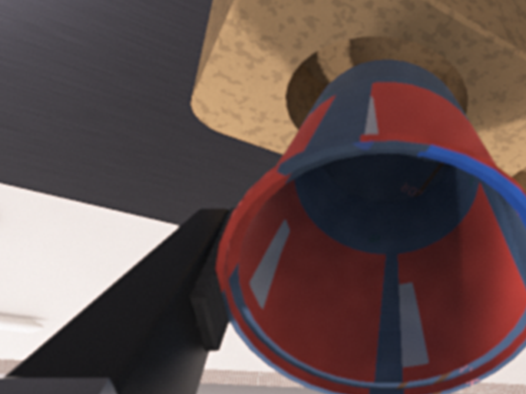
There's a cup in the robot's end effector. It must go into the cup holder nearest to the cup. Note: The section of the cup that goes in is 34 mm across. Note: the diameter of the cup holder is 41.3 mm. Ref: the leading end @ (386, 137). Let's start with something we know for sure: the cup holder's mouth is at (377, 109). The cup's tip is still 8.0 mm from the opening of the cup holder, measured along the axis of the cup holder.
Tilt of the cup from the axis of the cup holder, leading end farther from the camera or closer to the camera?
Farther
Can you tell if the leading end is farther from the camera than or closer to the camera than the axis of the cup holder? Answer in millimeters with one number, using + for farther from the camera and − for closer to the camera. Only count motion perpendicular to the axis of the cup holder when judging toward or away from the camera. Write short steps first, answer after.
Leading end at (386, 137), cup holder at (377, 109)
Gap along the axis ≈ 8.0 mm
Pushed straight in, it lands at (386, 109)
Its miss has a component of 0.1 px farther from the camera
Scale that way ≈ 2.99 px/mm
Offset = 0.1 / 2.99 = 0.0 mm
=> 0.0
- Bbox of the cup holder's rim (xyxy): [285, 36, 467, 162]
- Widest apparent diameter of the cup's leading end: 153 px
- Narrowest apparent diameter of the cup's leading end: 143 px
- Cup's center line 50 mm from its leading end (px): (386, 281)
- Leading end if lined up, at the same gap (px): (376, 137)
